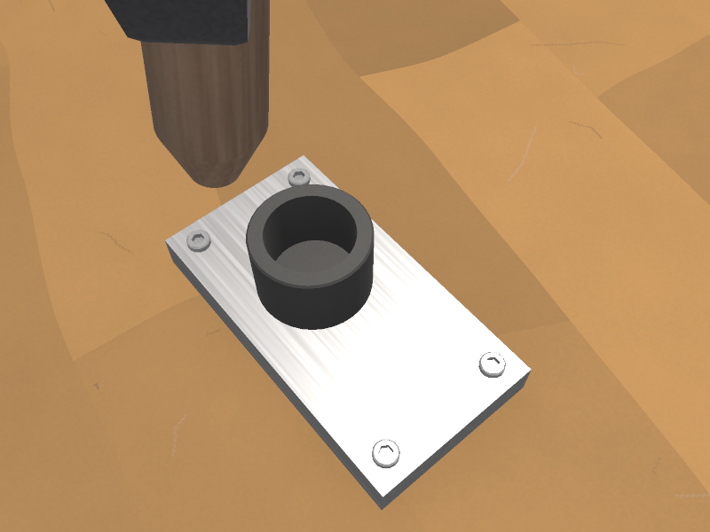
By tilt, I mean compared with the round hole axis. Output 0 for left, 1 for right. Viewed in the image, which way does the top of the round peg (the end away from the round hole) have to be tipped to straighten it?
0
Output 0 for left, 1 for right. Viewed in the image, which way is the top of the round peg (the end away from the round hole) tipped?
1
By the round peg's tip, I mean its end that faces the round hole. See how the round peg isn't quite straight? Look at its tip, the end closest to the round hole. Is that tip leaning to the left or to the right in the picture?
Left
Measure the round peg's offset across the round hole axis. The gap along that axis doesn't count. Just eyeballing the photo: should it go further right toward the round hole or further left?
It should go further right.
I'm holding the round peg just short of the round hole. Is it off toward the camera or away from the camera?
It's off toward the camera.
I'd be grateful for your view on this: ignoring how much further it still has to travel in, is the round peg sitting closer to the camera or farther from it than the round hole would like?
closer
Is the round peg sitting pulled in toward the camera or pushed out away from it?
Pulled in toward the camera, 2.9 mm.
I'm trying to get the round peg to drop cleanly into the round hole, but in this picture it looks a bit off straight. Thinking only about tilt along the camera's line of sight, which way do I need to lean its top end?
Toward the camera
